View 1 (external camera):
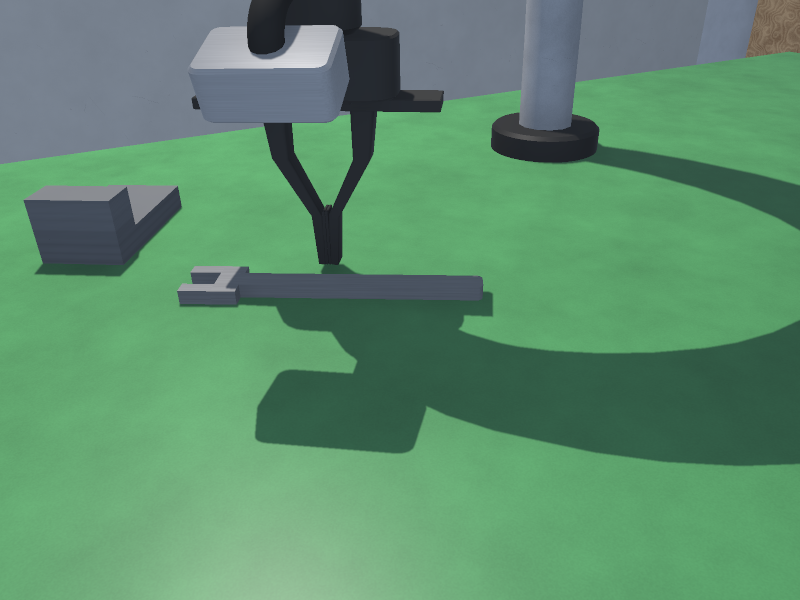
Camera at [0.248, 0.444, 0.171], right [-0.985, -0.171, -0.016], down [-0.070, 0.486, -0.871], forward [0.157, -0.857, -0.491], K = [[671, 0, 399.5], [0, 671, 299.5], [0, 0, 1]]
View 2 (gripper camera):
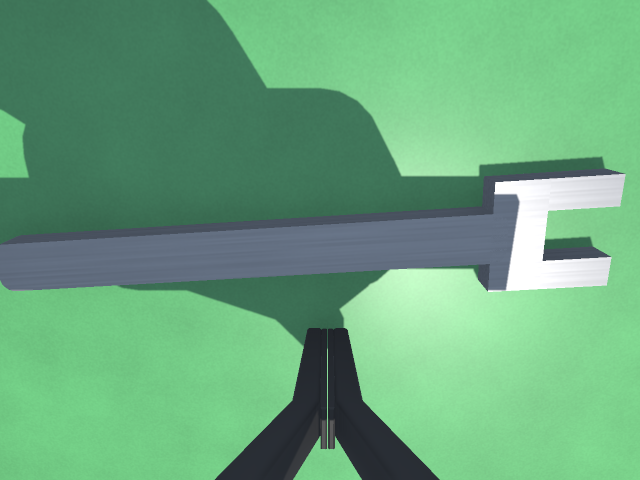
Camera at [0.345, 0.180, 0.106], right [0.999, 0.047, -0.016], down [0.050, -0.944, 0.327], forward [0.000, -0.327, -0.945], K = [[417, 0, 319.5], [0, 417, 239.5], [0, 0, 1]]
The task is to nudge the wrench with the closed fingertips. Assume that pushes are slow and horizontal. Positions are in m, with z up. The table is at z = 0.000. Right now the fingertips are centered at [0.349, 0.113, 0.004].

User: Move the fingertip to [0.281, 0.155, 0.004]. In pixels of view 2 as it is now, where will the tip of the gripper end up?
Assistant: [68, 186]

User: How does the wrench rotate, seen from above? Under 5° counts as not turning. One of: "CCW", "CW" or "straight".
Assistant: CW
